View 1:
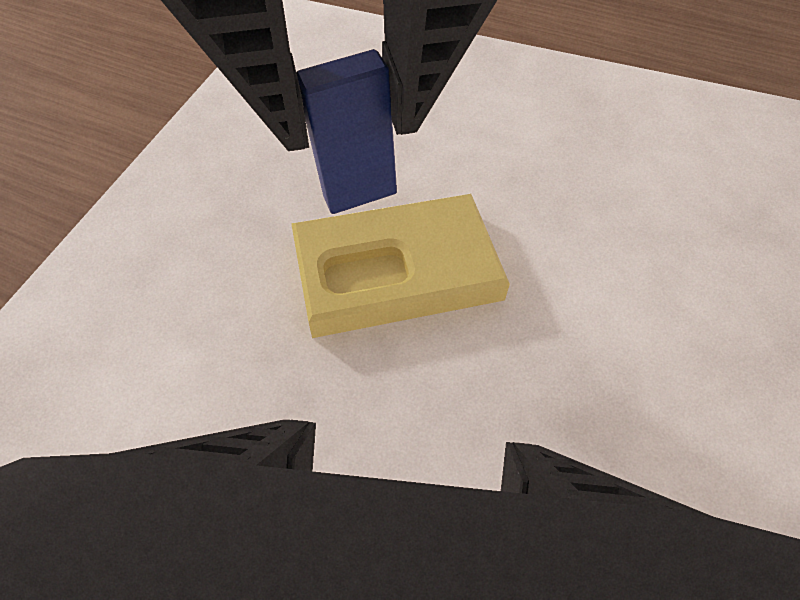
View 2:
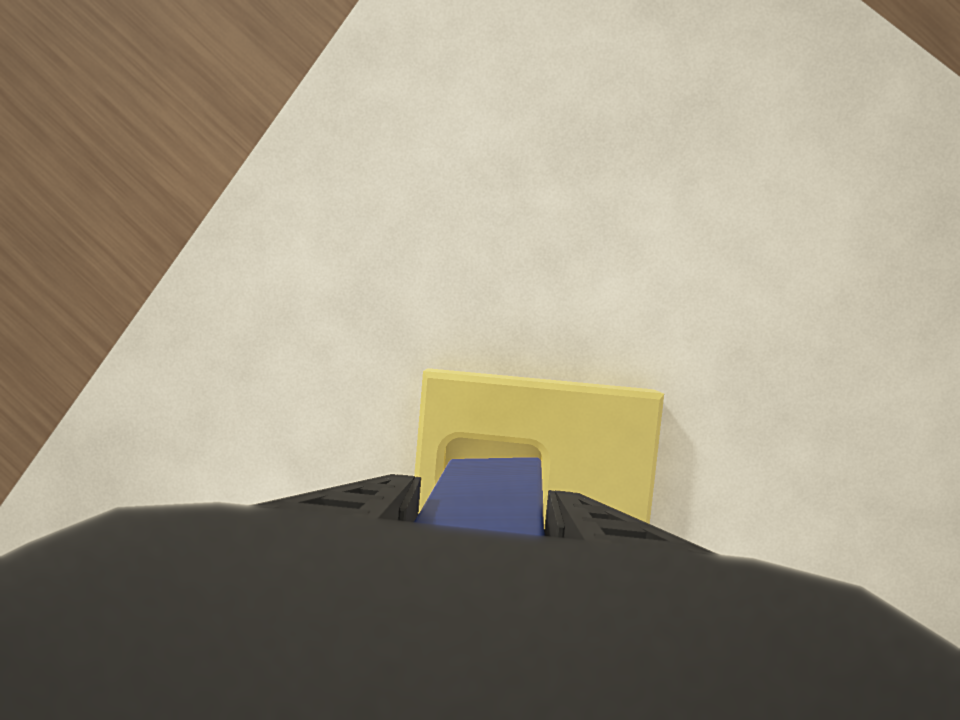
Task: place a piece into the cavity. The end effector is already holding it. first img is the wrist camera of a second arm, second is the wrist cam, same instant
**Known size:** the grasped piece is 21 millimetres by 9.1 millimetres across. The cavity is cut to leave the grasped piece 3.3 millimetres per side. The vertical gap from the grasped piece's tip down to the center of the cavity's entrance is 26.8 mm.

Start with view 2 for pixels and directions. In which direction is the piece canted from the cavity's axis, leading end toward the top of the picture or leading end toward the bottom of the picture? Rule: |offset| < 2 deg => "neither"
neither
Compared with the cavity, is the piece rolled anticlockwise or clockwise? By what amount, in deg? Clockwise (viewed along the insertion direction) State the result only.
8 deg anticlockwise
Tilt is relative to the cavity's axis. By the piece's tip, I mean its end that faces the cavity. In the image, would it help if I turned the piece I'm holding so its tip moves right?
No
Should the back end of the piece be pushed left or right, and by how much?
Right, 4°
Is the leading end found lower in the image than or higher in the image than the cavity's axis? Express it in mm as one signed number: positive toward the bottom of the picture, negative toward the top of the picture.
-6
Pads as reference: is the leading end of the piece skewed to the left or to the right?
right
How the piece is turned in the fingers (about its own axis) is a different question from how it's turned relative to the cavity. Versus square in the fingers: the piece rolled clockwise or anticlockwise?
anticlockwise
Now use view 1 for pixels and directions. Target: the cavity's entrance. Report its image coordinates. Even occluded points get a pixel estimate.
(365, 265)
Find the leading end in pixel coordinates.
(360, 195)
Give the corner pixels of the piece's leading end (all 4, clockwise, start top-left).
(326, 196), (385, 177), (394, 194), (333, 214)
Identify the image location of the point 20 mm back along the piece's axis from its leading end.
(352, 144)
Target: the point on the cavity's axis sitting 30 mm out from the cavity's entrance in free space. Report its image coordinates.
(361, 202)
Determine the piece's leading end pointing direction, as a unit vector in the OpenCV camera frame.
[0.04, 0.52, 0.85]
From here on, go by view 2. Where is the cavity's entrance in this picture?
(492, 470)
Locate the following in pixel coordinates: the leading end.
(495, 476)
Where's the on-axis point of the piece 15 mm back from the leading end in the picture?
(489, 499)
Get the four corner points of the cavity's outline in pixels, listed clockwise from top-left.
(445, 437), (544, 447), (539, 503), (440, 492)
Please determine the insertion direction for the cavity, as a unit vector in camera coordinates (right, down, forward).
[0.05, -0.06, 1.00]
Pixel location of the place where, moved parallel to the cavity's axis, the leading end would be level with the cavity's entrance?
(496, 449)
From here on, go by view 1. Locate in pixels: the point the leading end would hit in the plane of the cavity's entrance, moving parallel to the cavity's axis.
(363, 251)
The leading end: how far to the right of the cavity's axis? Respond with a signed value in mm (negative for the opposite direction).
0
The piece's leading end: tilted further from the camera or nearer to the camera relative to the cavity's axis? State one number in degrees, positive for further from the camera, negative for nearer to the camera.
+2
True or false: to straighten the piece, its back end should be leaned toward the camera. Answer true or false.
false
